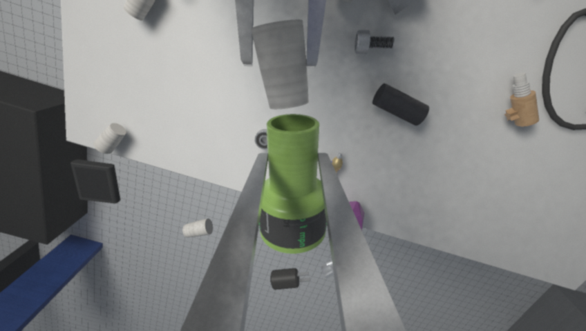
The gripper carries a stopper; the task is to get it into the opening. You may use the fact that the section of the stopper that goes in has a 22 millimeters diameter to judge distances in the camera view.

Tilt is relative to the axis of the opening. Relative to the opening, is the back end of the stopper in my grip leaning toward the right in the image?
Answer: No

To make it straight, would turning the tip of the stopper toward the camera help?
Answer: No

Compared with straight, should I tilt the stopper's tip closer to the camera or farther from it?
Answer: Farther from the camera.

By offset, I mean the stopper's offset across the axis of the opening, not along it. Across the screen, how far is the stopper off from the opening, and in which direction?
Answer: 2 mm to the left

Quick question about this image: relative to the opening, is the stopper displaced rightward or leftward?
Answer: It's displaced leftward.

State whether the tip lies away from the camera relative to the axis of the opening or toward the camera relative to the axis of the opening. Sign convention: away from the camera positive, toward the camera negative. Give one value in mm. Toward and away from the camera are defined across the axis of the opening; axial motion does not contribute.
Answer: 0
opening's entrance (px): (293, 122)
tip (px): (289, 105)
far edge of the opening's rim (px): (292, 114)
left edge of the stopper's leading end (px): (269, 108)
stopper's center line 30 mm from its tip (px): (278, 38)
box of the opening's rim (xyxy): [270, 115, 315, 131]
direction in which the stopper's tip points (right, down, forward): [0.15, 0.92, 0.35]
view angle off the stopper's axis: 81 degrees
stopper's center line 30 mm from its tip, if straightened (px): (288, 38)
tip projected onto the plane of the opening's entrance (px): (289, 122)
